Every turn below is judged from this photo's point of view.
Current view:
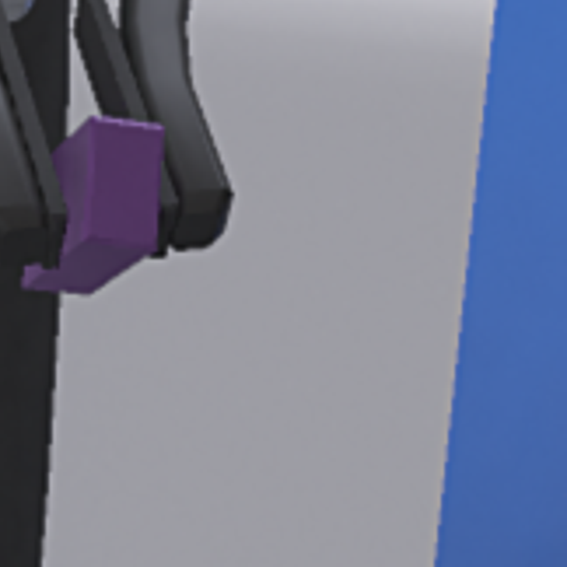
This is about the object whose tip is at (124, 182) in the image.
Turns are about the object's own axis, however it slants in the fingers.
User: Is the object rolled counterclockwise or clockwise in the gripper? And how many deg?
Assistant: 12° clockwise

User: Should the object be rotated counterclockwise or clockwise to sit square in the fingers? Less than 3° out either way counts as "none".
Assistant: Counterclockwise
